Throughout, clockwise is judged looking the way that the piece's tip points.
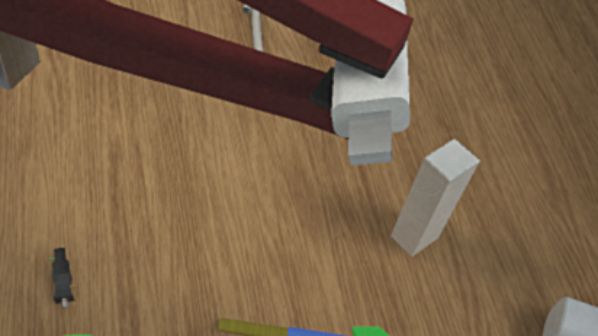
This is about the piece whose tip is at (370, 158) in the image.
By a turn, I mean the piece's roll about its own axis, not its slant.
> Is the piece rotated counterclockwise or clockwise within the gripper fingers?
Clockwise
